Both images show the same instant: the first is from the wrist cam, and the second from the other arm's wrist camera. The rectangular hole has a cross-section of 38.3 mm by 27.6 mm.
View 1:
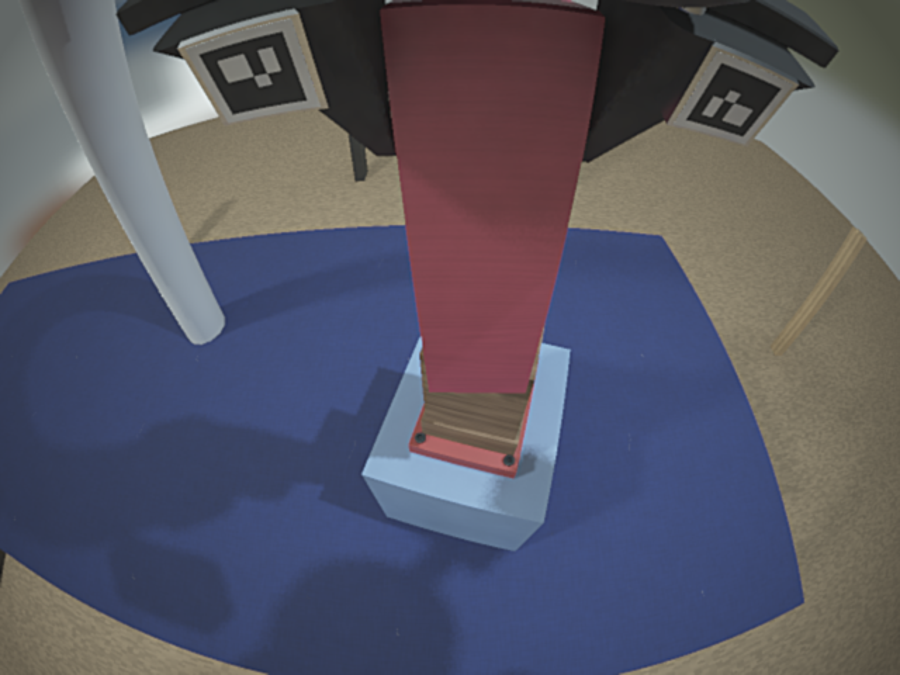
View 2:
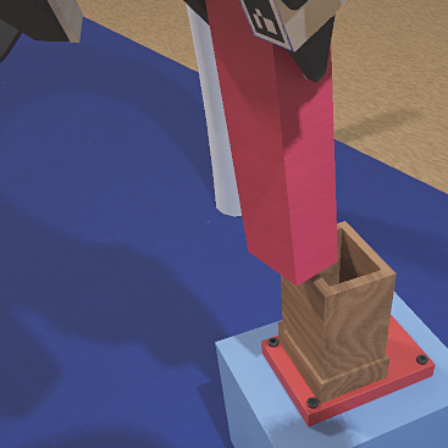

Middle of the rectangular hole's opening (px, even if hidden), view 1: (486, 332)
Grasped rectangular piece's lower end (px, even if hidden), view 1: (477, 365)
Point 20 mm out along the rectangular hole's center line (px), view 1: (490, 298)
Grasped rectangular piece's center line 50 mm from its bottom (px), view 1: (482, 268)
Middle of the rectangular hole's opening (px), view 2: (336, 255)
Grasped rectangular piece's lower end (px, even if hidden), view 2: (292, 257)
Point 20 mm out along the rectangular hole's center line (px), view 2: (337, 219)
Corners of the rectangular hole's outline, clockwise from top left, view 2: (292, 242), (341, 228), (381, 269), (329, 286)
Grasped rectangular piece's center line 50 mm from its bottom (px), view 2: (282, 156)
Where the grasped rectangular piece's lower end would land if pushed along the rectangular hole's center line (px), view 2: (292, 270)
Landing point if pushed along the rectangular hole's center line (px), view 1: (476, 376)

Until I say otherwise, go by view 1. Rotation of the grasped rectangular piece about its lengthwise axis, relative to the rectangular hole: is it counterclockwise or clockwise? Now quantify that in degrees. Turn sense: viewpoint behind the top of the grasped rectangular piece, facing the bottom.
Counterclockwise, 14 degrees

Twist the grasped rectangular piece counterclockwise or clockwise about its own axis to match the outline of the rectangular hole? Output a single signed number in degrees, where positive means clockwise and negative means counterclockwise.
14

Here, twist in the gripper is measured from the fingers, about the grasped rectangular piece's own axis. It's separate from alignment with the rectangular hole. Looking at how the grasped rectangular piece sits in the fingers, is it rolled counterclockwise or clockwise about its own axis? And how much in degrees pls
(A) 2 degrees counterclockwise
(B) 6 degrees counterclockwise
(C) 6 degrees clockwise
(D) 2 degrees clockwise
D

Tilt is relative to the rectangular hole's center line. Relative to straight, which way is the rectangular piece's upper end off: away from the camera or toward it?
Its upper end is off toward the camera.

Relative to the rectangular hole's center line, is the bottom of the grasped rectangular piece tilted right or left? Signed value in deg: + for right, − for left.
1

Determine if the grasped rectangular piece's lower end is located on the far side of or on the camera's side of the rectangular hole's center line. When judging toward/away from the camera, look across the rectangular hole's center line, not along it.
Camera's side

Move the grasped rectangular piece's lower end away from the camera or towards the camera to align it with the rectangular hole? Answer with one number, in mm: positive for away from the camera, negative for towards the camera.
23.5

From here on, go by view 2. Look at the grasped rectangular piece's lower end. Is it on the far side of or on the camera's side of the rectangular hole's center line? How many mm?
Camera's side, 11.9 mm

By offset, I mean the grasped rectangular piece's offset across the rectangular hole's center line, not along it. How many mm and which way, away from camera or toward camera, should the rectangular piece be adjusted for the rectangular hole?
11.9 mm away from the camera.
